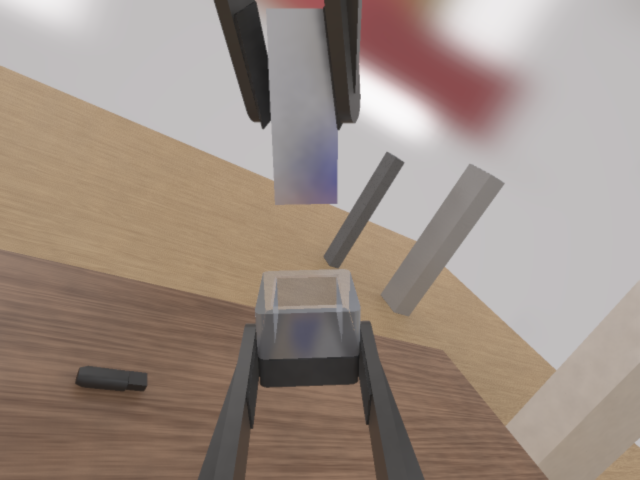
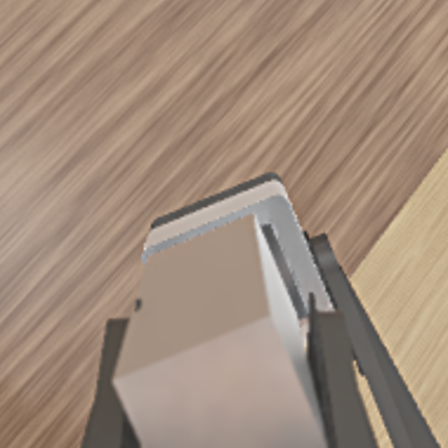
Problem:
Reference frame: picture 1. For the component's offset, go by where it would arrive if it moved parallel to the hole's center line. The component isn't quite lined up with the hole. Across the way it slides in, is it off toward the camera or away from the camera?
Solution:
away
